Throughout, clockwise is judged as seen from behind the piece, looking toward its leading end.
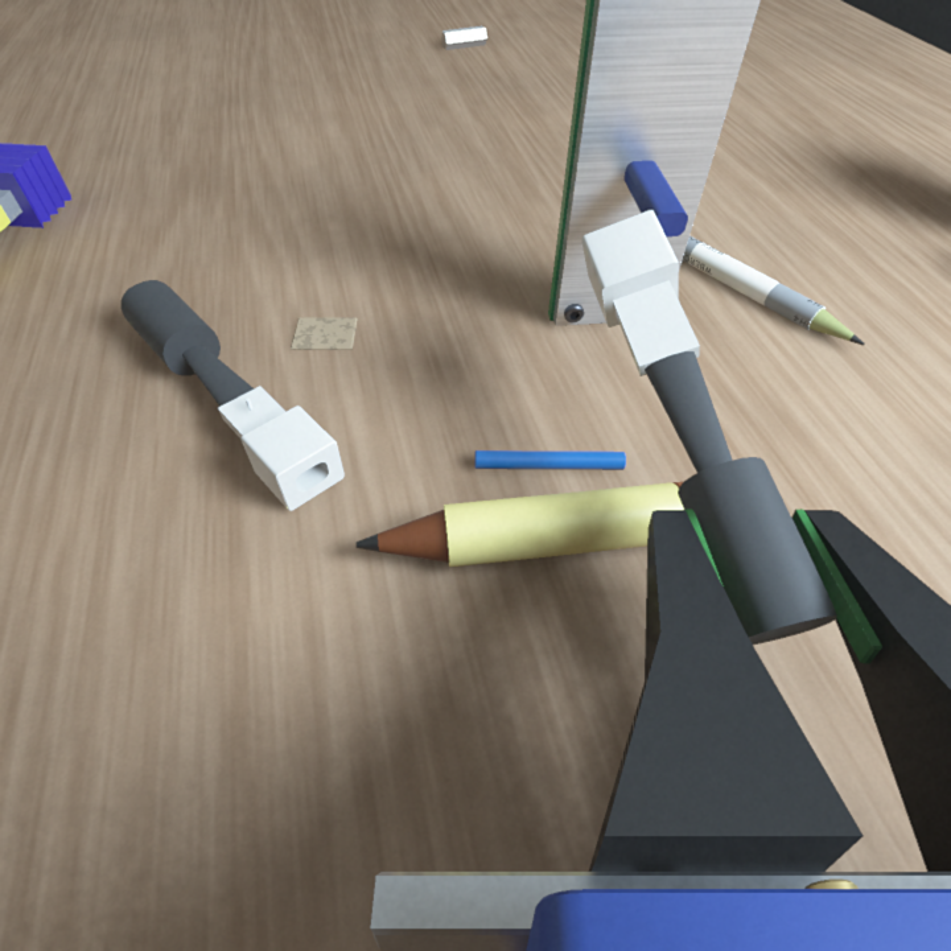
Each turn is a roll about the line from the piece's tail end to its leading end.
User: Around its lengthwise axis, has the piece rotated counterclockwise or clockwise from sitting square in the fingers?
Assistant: Counterclockwise
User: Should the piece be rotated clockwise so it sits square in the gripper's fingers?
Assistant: Yes
